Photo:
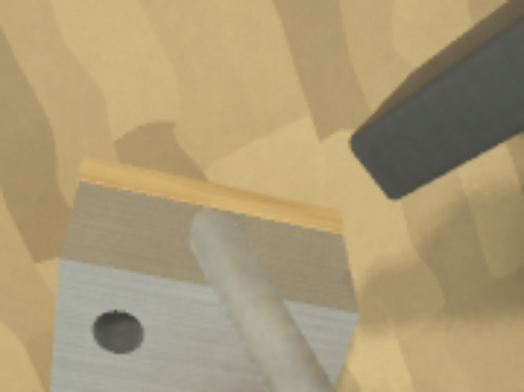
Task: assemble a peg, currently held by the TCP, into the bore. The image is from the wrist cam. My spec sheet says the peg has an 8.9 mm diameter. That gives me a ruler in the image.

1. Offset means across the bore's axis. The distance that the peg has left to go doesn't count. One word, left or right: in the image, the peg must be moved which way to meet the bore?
left

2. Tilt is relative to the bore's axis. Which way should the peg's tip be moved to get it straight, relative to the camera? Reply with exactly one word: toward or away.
away

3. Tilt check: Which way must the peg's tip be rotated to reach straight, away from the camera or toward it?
The tip must be rotated 2° away from the camera.

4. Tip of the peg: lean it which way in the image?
Right

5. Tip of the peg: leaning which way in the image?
Left

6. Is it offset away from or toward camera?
Toward
